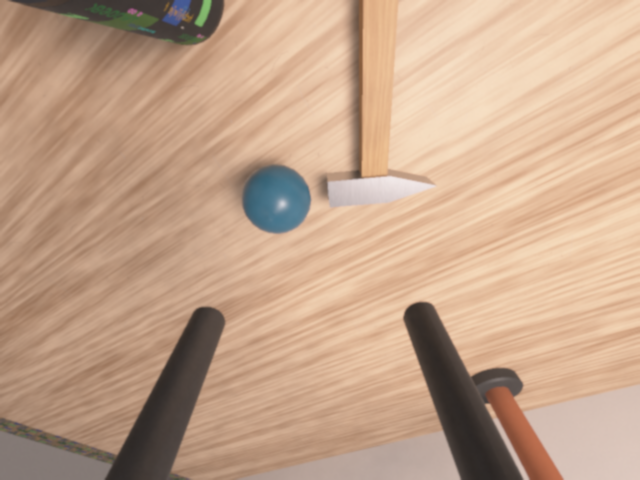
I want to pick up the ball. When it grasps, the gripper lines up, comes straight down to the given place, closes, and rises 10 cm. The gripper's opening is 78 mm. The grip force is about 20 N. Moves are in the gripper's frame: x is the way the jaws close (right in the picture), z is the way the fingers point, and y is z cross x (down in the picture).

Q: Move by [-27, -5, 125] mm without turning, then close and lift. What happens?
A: It's held firmly, and lifts cleanly.

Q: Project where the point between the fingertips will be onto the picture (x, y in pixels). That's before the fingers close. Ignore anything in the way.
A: [282, 194]
